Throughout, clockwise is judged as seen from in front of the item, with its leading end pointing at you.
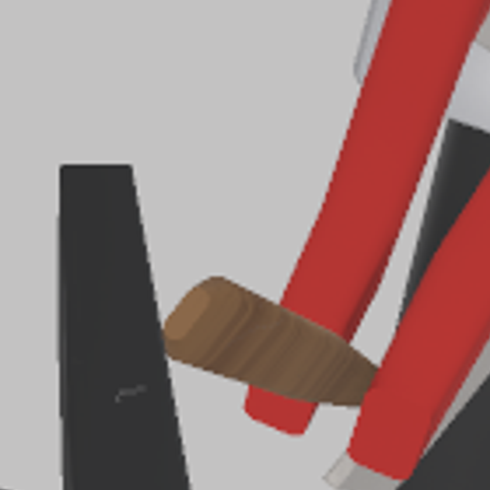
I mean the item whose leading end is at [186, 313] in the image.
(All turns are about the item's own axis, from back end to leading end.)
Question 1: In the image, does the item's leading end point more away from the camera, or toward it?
Toward
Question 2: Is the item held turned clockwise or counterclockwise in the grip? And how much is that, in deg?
16° clockwise
